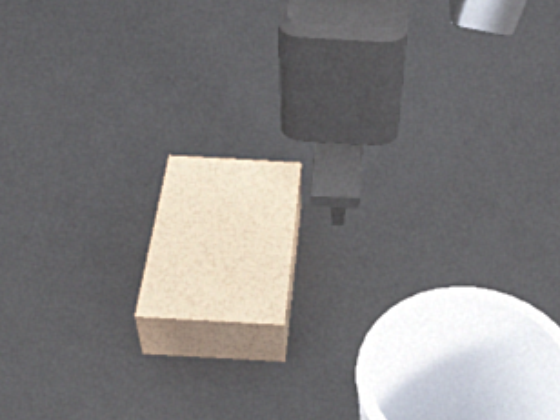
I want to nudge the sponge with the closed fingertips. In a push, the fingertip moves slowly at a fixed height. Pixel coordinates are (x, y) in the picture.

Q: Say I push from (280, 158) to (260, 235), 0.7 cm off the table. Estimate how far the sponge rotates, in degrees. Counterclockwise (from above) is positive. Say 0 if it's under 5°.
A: -10
